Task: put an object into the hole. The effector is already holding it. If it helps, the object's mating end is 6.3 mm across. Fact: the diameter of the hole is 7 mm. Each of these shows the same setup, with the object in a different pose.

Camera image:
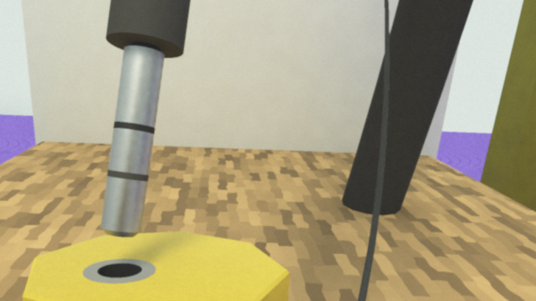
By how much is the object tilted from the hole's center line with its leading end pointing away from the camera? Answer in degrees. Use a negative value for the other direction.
-6

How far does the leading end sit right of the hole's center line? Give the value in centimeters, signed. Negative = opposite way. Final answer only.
+0.01

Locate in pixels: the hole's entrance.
[119, 270]

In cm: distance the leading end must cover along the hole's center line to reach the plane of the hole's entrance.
0.59 cm

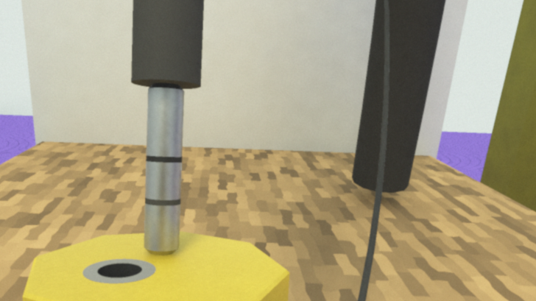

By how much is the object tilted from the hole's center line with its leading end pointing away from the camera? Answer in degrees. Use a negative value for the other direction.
-3

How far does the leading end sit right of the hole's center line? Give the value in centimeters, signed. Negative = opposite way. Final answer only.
+0.69

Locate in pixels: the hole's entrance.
[119, 270]

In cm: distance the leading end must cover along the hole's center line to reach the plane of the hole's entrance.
0.03 cm

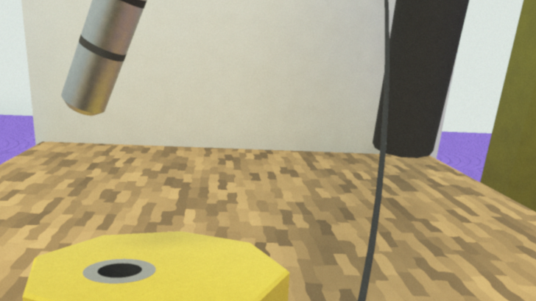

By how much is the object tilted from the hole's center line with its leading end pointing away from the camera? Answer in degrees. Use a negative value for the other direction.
+23

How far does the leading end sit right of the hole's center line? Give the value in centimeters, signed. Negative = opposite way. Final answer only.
-0.53

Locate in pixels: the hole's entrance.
[119, 270]

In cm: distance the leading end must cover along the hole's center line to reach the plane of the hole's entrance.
2.55 cm

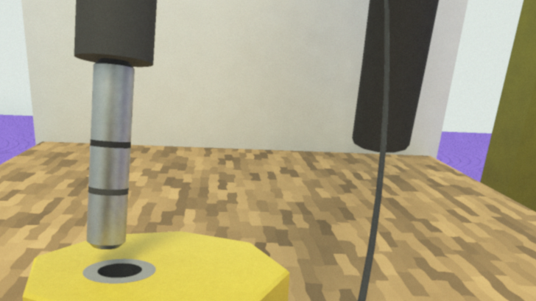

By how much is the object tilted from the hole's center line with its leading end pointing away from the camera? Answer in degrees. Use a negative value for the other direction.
0

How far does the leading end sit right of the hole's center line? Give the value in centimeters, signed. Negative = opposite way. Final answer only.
-0.22

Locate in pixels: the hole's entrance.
[119, 270]

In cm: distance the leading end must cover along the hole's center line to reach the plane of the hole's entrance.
0.31 cm

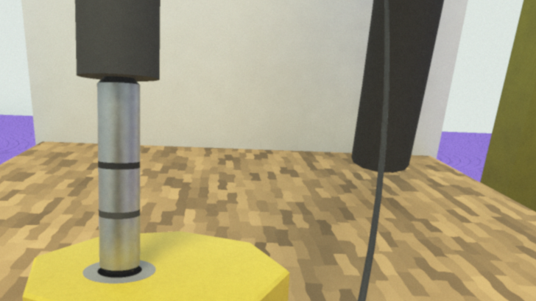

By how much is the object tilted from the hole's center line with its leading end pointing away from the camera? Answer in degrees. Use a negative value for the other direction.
0

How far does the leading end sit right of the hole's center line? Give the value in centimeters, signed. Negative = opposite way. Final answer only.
0.00

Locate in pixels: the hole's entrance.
[119, 270]

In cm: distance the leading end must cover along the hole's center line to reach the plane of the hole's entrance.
0.02 cm

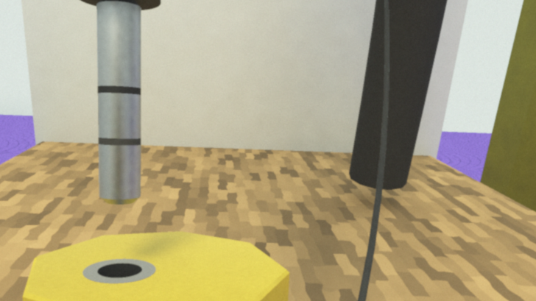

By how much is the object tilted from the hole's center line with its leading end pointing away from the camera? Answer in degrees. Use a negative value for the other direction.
0

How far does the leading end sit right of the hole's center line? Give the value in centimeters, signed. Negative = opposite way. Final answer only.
+0.01

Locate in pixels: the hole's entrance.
[119, 270]

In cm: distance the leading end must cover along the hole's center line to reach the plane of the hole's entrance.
1.12 cm

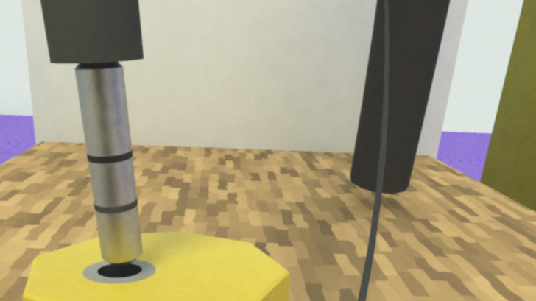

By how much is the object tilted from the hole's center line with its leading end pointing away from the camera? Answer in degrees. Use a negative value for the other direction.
+10

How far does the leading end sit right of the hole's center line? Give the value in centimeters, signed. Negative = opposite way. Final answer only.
+0.05

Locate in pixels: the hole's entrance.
[119, 270]

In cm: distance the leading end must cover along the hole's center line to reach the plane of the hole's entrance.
0.24 cm
